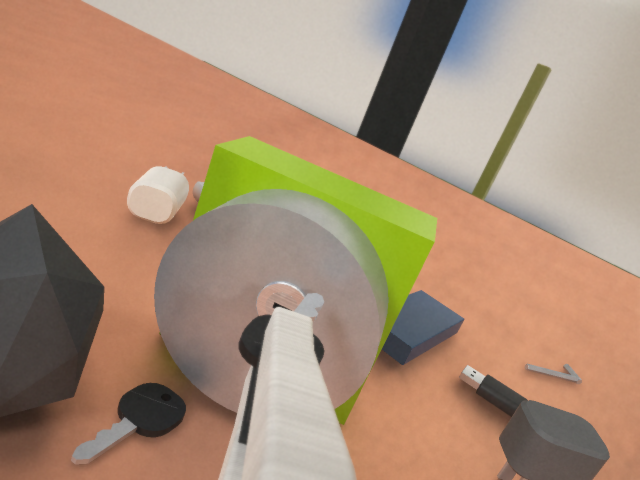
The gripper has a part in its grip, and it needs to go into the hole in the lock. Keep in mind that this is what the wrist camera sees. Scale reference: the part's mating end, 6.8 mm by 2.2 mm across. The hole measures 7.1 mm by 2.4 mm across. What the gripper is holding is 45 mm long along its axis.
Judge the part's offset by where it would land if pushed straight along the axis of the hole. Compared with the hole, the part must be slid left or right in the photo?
Left
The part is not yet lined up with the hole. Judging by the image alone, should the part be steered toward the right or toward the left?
Toward the left
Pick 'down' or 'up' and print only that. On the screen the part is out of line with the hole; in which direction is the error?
up
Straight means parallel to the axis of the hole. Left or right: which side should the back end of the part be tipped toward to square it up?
Right
